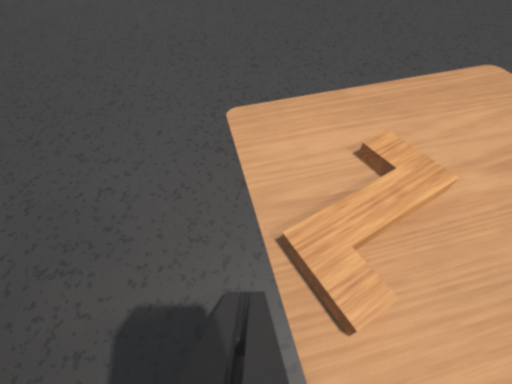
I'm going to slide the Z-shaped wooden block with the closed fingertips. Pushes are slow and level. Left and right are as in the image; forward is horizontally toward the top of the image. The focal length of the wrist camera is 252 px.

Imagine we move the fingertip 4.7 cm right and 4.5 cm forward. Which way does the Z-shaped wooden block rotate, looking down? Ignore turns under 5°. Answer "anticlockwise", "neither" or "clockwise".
clockwise
